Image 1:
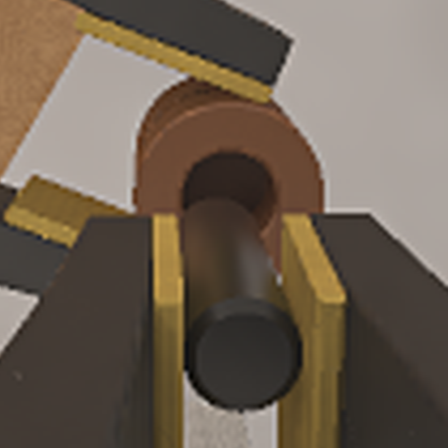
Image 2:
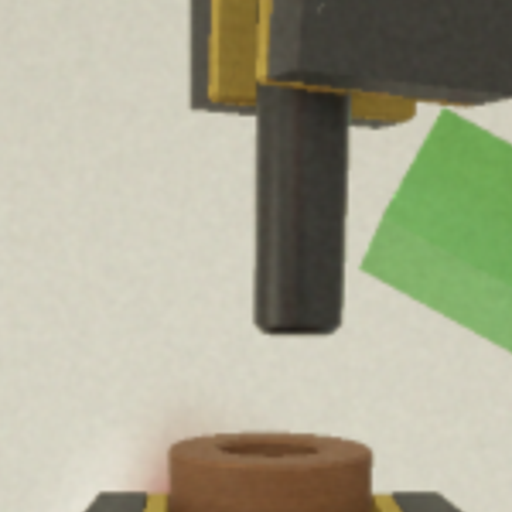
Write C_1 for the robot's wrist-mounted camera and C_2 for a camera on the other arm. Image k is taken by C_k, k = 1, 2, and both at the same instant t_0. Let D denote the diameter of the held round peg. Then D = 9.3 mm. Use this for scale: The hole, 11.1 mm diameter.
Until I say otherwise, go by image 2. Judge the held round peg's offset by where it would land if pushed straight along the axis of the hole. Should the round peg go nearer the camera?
No
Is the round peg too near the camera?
Yes
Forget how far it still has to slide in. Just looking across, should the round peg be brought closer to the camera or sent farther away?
farther away
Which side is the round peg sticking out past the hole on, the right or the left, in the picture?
right
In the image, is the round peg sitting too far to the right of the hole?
Yes
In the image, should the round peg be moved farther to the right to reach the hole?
No
